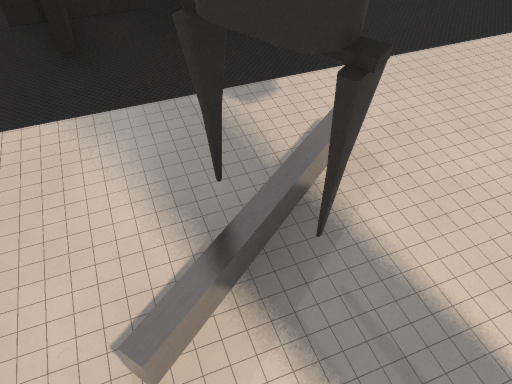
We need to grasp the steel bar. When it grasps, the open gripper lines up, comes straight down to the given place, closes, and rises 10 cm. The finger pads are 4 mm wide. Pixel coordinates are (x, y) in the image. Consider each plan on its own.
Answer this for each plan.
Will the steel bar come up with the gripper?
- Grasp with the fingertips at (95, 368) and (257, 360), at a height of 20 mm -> No
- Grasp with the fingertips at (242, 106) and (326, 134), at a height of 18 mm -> No
